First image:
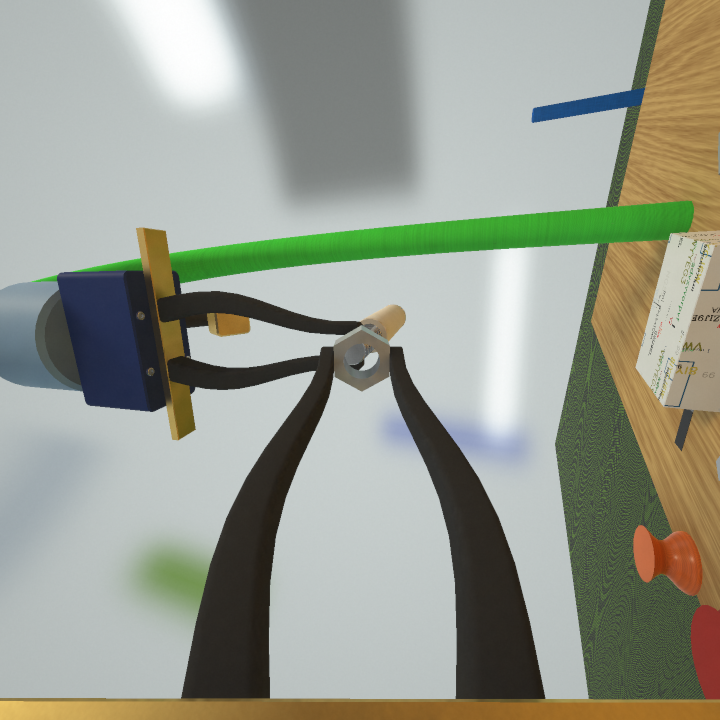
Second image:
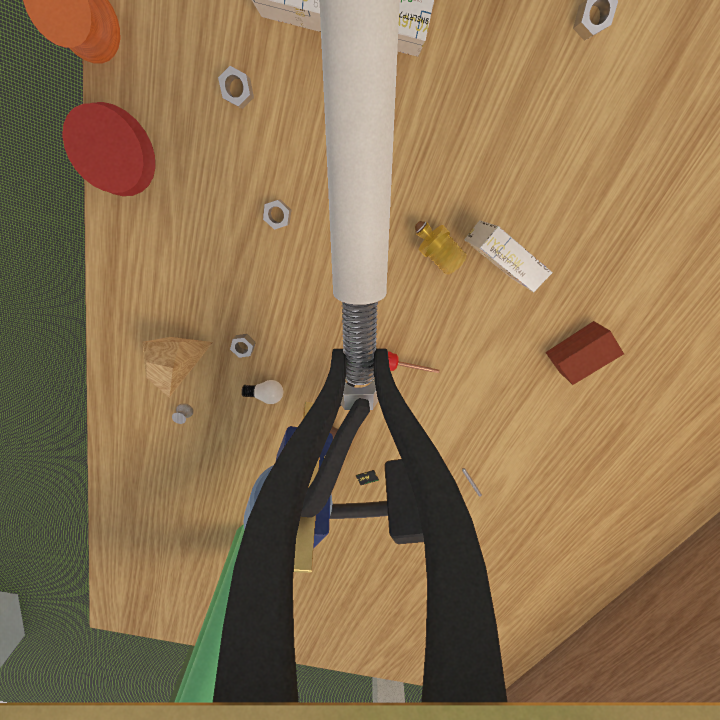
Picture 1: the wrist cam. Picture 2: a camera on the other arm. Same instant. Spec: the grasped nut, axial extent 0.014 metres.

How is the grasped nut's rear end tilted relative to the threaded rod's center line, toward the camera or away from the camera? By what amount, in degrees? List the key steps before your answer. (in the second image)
Leading end at [358, 374]
10 mm back along its center line: [358, 386]
If it were straight, that would be at [358, 389]
The difference has a component of 2.9 px away from the camera
At about 1.16 px/mm, that's 2.9 / 1.16 = 2.5 mm
Its rear end leans asin(2.5 / 10) = 14° that way, so its leading end points toward the camera
Final answer: away, 14°

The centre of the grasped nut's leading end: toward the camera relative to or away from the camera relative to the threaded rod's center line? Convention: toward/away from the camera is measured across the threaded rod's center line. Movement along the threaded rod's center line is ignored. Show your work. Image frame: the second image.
The second image: leading end at [358, 374], threaded rod at [359, 376]
The first image: leading end at [361, 354], threaded rod at [350, 350]
Let g be the gap along the axis, d the offset away from the second image's camera, and s the offset to the right in the second image
s ≈ -0.6 mm
In the second image it looks -0.7 mm out along the axis: 0.8 g - 0.6 d = -0.7
In the first image it looks 4.8 mm across the axis (down is positive): 0.63 d - 0.78 s = 4.8
Solving: g = 4.3 mm, d = 6.9 mm
Final answer: away

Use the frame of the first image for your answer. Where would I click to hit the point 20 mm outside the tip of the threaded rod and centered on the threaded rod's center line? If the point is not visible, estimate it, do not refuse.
[338, 360]

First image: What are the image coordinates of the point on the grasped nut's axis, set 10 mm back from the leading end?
[361, 359]

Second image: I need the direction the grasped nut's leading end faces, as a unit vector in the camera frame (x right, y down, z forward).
[0.01, -0.66, -0.75]

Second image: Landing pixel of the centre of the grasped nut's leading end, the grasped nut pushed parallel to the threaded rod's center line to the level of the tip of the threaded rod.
[358, 368]

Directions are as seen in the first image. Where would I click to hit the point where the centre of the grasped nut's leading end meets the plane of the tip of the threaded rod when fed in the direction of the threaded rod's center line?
[363, 352]

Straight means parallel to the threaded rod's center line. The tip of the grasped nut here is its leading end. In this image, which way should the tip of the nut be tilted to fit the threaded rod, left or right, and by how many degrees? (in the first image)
Right, 14 degrees

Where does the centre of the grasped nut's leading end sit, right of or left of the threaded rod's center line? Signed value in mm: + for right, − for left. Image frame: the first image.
6.8

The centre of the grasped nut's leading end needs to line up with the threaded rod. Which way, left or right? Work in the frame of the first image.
left
